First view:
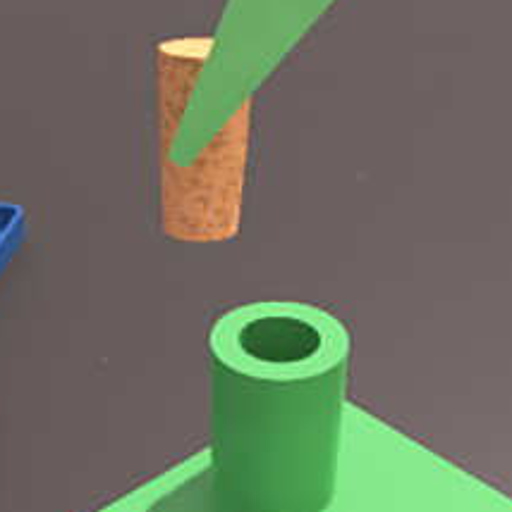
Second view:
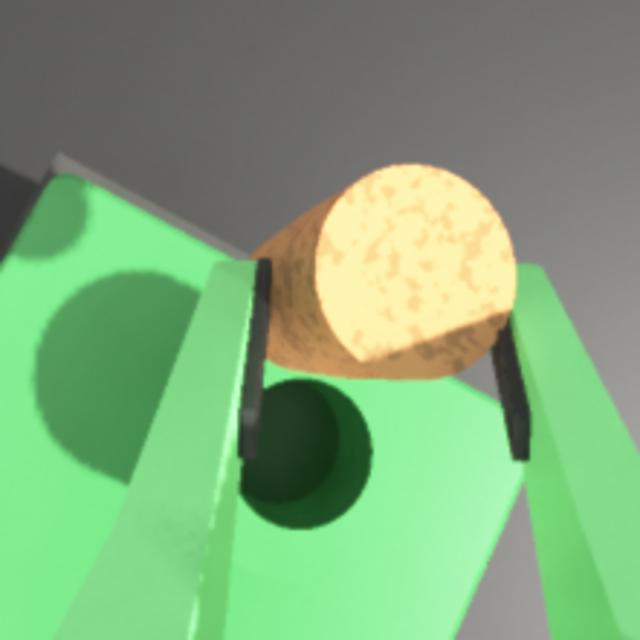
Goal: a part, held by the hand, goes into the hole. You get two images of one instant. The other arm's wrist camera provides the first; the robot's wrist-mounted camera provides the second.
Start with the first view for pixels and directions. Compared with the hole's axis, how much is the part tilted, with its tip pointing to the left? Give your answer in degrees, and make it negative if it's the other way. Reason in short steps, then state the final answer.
Tip at (200, 228)
30 mm back along its center line: (205, 90)
If it were straight, that would be at (199, 98)
The difference has a component of 4.8 px to the right
At about 4.94 px/mm, that's 4.8 / 4.94 = 1.0 mm
Its back end leans asin(1.0 / 30) = 2° that way, so its tip points to the left
Answer: 2

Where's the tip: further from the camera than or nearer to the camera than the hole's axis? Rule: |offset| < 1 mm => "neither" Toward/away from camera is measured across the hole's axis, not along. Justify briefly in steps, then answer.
Tip at (200, 228), hole at (279, 339)
Gap along the axis ≈ 26.3 mm
Pushed straight in, it lands at (200, 329)
Its miss has a component of 8.8 px further from the camera
Scale that way ≈ 2.49 px/mm
Offset = 8.8 / 2.49 = 3.5 mm
Answer: further

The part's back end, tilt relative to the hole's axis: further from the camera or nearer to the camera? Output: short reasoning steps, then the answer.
Tip at (200, 228)
30 mm back along its center line: (205, 90)
If it were straight, that would be at (199, 98)
The difference has a component of 10.9 px further from the camera
At about 2.02 px/mm, that's 10.9 / 2.02 = 5.4 mm
Its back end leans asin(5.4 / 30) = 10° that way, so its tip points nearer to the camera
Answer: further
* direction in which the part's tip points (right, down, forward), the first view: [-0.01, 0.89, 0.45]
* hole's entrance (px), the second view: (301, 453)
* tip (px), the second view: (303, 300)
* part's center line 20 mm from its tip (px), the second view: (355, 286)
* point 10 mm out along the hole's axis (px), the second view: (308, 457)
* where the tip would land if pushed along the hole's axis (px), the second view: (285, 308)

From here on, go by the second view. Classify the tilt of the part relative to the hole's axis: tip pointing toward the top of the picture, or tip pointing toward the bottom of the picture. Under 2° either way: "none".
none

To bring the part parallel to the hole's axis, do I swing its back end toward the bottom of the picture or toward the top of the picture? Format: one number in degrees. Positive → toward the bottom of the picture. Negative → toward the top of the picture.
1
